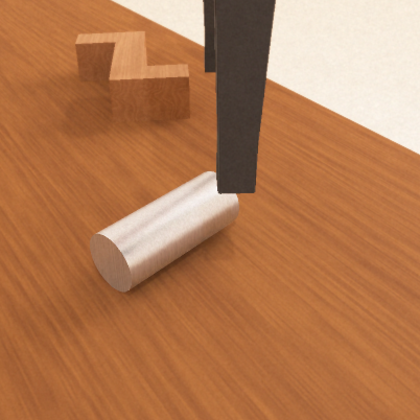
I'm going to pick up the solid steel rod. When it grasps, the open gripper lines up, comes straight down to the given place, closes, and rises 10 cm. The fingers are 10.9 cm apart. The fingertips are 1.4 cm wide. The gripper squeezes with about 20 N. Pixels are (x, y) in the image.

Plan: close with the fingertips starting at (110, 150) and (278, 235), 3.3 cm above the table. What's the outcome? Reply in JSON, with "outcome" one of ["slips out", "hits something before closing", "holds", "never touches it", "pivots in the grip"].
{"outcome": "never touches it"}
